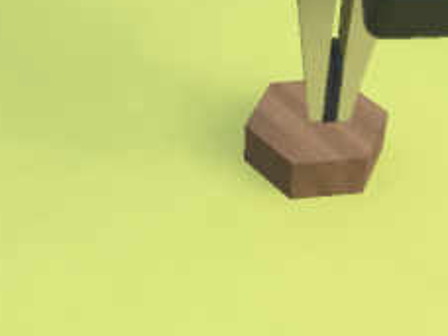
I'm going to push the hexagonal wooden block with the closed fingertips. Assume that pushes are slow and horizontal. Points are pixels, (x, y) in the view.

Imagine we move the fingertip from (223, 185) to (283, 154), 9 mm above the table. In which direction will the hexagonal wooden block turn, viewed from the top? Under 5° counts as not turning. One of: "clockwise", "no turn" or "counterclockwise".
no turn
